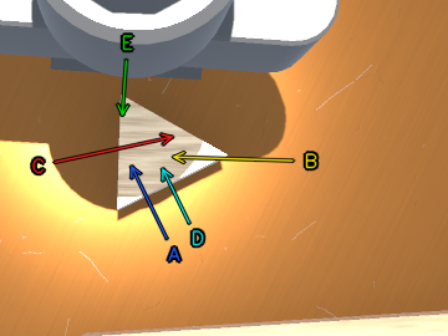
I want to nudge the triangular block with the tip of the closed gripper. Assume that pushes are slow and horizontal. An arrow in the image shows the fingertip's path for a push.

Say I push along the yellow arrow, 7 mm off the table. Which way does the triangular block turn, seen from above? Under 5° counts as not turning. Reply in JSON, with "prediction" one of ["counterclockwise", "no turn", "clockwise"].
{"prediction": "no turn"}

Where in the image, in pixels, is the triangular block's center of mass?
(154, 155)
